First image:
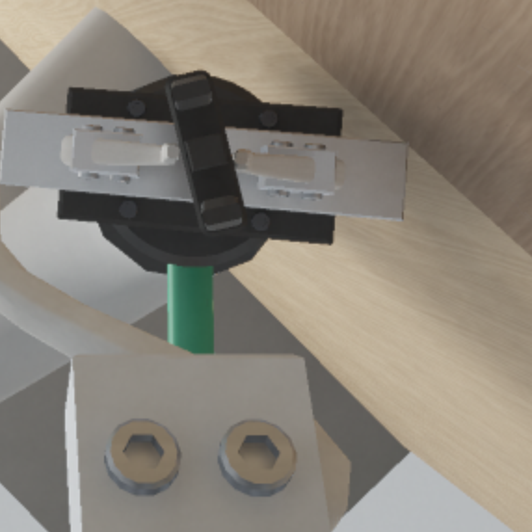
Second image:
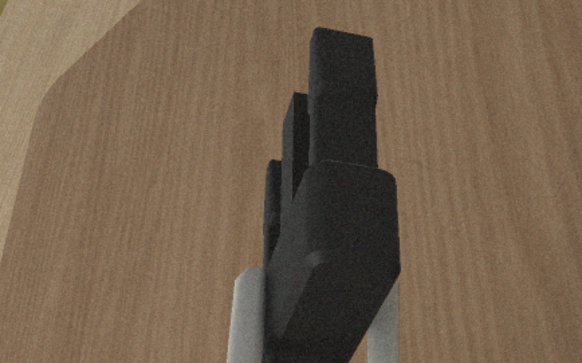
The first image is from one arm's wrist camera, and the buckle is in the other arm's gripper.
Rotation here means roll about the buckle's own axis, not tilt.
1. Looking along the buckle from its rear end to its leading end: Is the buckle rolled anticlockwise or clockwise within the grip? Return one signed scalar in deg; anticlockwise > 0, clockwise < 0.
-18
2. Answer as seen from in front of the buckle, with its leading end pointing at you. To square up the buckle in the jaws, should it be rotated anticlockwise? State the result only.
no
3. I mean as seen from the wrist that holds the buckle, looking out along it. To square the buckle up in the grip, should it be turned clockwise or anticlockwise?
anticlockwise
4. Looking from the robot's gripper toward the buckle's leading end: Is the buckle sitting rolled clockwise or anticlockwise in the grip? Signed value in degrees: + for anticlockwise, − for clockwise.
-18
